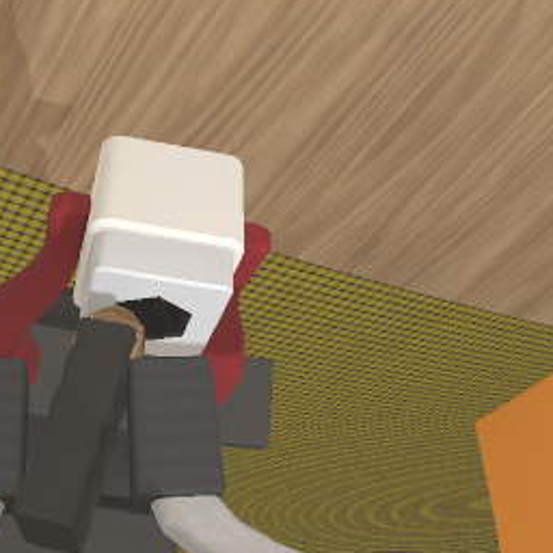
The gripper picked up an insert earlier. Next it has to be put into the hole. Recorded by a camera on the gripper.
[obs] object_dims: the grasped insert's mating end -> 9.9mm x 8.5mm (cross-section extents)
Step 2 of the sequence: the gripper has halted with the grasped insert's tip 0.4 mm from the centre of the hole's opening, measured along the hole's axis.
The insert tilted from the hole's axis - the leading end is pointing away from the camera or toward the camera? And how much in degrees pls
Away, 2°

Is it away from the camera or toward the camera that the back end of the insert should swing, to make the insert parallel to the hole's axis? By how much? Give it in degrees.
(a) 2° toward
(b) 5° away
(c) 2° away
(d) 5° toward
c

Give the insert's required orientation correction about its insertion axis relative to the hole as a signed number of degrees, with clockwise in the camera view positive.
13°

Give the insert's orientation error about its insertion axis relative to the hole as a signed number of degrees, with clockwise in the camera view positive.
-13°

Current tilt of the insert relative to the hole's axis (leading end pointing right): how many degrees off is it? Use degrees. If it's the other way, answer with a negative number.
8

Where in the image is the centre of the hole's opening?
(150, 319)

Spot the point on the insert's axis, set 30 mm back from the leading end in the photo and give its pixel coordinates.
(55, 512)

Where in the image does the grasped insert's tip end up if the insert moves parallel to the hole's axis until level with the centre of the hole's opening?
(119, 311)

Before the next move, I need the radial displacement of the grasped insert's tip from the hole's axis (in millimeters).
4.5 mm
